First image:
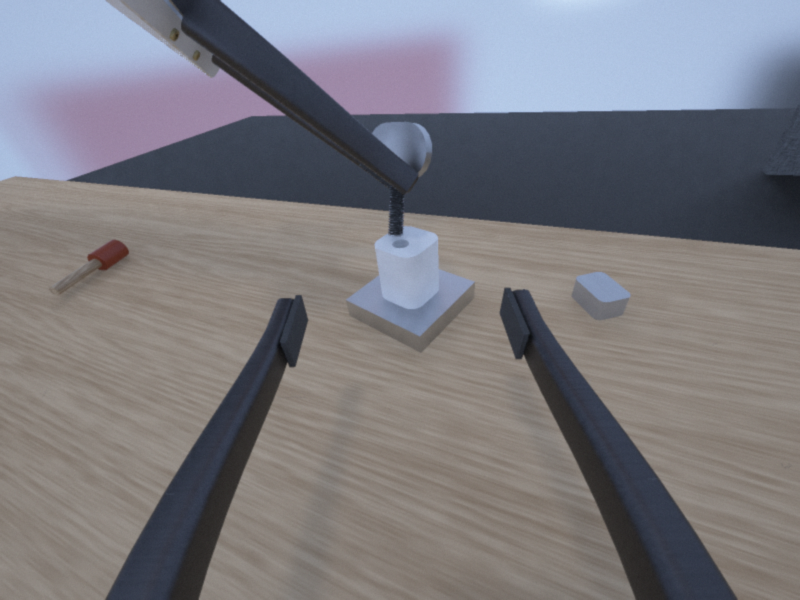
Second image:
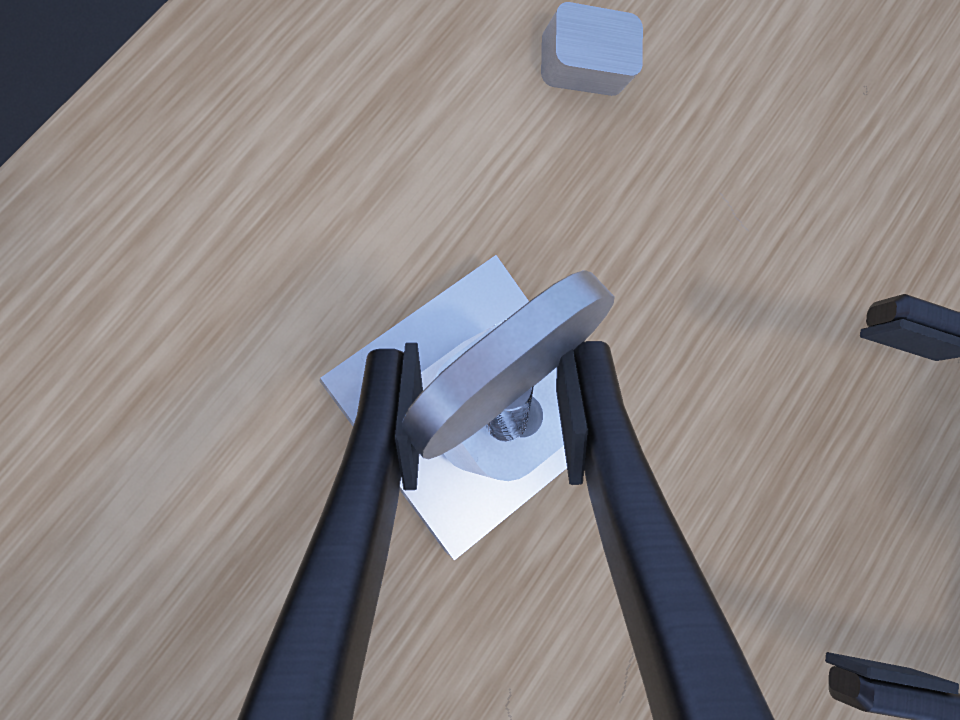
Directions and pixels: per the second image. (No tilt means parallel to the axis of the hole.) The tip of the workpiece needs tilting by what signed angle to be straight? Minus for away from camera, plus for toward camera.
+14°

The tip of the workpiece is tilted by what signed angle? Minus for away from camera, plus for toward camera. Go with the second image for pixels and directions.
-14°

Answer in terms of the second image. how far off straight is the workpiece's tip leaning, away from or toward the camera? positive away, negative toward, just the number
+14°

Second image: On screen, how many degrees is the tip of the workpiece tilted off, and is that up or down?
12°, down

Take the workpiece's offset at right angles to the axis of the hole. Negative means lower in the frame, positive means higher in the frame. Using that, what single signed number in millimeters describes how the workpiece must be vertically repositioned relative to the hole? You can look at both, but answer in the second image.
+1.4 mm

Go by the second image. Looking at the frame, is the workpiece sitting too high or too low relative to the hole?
Too low

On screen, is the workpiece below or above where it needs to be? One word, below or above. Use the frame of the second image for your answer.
below

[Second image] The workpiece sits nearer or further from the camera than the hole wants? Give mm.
Nearer, 5.3 mm.
